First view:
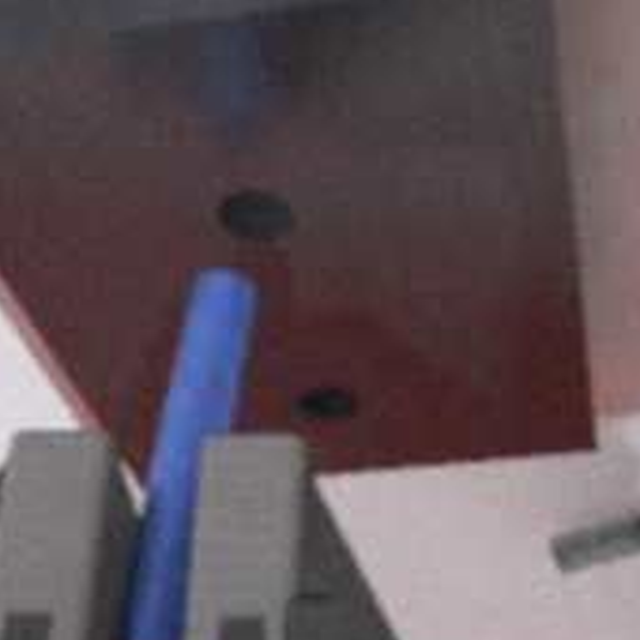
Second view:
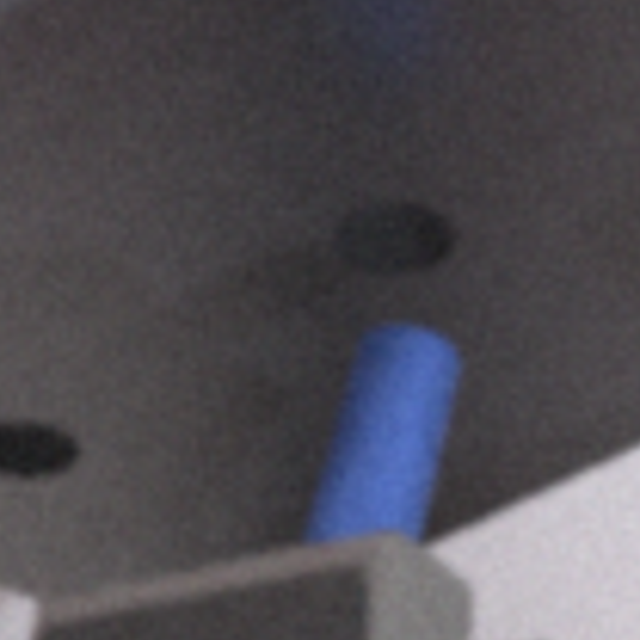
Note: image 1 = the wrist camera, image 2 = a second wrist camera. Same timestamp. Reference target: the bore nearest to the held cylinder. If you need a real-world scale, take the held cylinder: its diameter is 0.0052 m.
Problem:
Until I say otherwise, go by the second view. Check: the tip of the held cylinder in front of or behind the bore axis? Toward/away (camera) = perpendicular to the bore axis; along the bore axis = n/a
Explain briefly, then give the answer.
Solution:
The second view: tip at (409, 356), bore at (394, 240)
The first view: tip at (226, 286), bore at (255, 216)
Let g be the gap along the axis, d the offset away from the second view's camera, and s the offset to the right in the second view
s ≈ 0.7 mm
In the second view it looks 6.0 mm out along the axis: 0.8 g + 0.59 d = 6.0
In the first view it looks -1.8 mm across the axis (right is positive): 0.91 d + 0.42 s = -1.8
Solving: g = 9.2 mm, d = -2.3 mm
Answer: in front
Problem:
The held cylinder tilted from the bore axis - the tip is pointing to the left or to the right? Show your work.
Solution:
Tip at (409, 356)
10 mm back along its center line: (364, 526)
If it were straight, that would be at (413, 530)
The difference has a component of 48.4 px to the left
At about 20.99 px/mm, that's 48.4 / 20.99 = 2.3 mm
Its rear end leans asin(2.3 / 10) = 13° that way, so its tip points to the right
Answer: right
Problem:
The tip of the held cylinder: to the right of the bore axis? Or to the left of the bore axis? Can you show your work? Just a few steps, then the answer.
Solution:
Tip at (409, 356), bore at (394, 240)
Gap along the axis ≈ 9.1 mm
Pushed straight in, it lands at (405, 214)
Its miss has a component of 12.5 px to the right
Scale that way ≈ 18.63 px/mm
Offset = 12.5 / 18.63 = 0.7 mm
Answer: right
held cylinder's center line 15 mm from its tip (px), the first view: (187, 462)
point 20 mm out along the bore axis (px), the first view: (238, 413)
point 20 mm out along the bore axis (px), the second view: (400, 570)
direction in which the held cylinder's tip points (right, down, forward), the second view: [0.13, -0.77, 0.63]
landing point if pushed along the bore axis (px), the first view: (235, 202)
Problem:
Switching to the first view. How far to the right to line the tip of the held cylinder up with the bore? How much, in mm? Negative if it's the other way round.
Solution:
1.9
